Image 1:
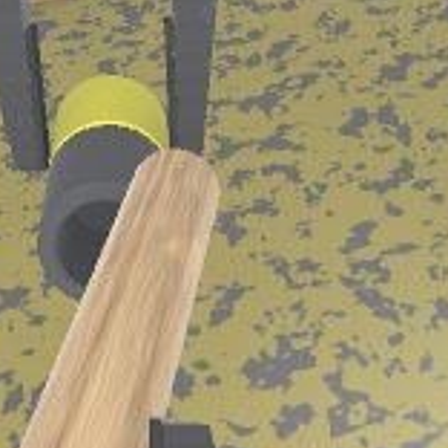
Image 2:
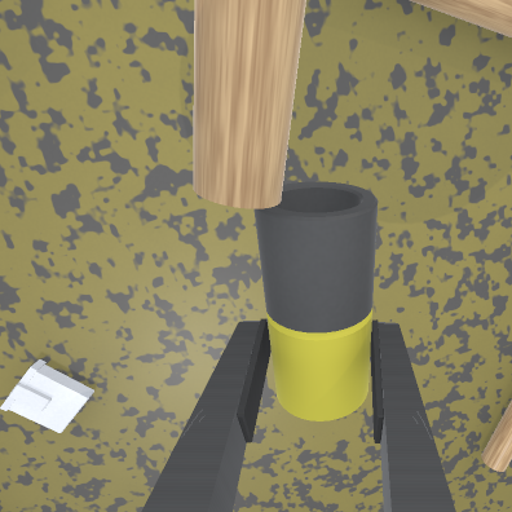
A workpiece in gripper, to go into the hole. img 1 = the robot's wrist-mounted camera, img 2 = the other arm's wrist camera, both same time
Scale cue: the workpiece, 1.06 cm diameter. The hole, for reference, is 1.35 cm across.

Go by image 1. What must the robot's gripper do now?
Swing the workpiece's tail end 12 deg right, pivoting on its tip. Shift the workpiece 8.7 mm left and 9.5 mm to the far side. Then push it straight in.
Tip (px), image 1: (175, 190)
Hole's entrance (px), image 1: (108, 249)
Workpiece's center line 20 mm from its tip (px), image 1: (146, 279)
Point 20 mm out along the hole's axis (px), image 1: (106, 339)
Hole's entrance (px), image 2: (316, 197)
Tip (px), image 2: (238, 193)
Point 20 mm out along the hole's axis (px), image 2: (310, 35)
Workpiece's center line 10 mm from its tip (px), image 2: (244, 106)
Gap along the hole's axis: 3.1 mm
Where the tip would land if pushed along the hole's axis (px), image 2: (241, 217)
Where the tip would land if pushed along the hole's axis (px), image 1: (174, 179)
